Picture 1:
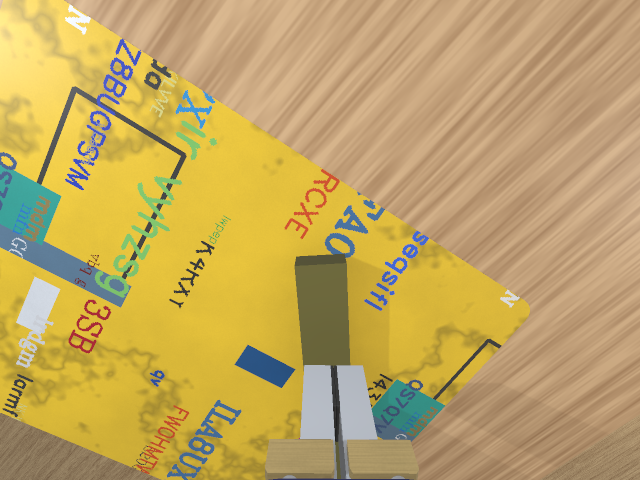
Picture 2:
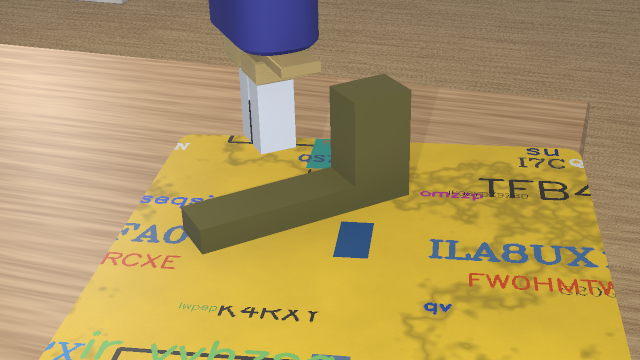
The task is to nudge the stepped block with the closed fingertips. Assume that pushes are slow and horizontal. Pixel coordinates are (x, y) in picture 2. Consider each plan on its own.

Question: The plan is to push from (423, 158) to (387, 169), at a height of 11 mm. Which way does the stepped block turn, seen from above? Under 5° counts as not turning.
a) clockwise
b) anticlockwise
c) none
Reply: c

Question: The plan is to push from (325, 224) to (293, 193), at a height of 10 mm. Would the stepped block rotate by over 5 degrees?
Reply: Yes
